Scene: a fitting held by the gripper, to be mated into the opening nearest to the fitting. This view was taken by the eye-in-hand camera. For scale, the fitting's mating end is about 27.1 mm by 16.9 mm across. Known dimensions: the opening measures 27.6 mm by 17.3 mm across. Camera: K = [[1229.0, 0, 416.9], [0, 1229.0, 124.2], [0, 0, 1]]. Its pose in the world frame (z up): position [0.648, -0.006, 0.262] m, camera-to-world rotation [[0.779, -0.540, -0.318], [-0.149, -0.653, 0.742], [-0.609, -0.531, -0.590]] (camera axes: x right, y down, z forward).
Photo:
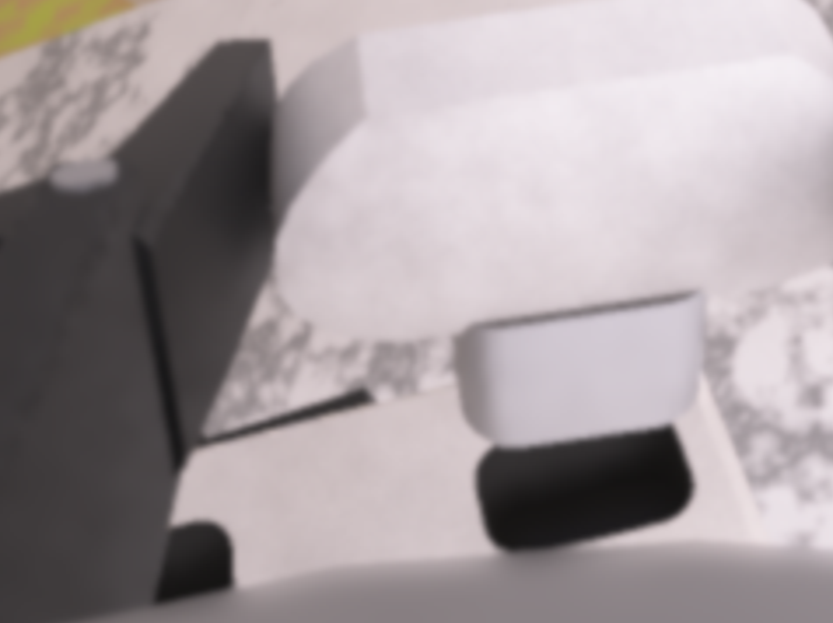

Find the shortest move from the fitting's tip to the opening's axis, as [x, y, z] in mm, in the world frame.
[-1.7, 0.9, 0.8]
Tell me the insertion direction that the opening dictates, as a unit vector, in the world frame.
[-0.43, 0.00, -0.90]
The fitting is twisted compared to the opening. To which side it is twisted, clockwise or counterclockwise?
Clockwise
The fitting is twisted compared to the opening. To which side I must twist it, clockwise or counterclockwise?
Counterclockwise
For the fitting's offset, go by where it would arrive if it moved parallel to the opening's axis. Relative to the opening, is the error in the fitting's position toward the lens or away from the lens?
Toward the lens
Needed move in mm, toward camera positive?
-0.8 mm
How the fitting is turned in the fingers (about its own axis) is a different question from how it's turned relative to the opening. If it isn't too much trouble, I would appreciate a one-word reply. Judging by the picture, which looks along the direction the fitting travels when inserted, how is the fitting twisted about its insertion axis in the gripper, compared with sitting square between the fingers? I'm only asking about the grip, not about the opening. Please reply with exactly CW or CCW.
CCW
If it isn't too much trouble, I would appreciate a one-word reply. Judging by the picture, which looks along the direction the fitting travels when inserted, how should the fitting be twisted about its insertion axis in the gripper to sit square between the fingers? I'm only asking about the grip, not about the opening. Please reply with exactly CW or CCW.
CW
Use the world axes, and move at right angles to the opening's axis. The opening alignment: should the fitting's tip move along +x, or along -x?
-x
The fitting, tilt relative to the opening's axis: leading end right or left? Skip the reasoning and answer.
left
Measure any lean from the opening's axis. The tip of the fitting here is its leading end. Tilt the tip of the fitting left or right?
Right
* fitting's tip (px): (574, 377)
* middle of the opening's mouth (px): (581, 479)
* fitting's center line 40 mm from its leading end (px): (568, 120)
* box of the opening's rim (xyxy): [474, 407, 695, 557]
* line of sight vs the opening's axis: 31 deg
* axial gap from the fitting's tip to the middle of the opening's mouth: 23.4 mm
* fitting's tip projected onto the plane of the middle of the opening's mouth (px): (598, 482)
